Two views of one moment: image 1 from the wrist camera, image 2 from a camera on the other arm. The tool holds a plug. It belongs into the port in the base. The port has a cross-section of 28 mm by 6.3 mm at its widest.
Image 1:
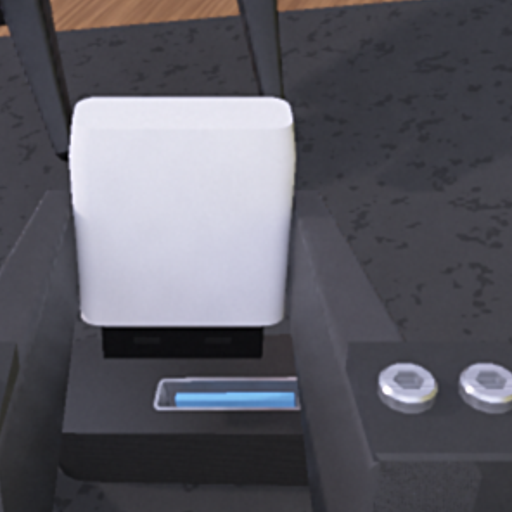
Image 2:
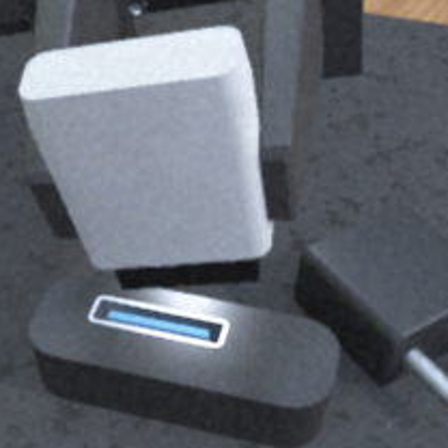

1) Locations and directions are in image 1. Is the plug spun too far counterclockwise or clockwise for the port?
Counterclockwise

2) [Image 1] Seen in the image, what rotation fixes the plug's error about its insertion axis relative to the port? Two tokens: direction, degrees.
clockwise 10

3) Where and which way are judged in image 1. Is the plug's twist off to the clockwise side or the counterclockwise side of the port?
counterclockwise

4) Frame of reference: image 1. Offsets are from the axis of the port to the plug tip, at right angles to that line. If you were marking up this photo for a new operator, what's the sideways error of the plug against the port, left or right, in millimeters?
Left, 7 mm

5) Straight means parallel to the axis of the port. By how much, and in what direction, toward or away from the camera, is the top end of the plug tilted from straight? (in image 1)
4° away from the camera

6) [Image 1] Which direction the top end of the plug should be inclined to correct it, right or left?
It should be inclined to the left.

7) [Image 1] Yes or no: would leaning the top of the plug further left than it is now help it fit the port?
yes
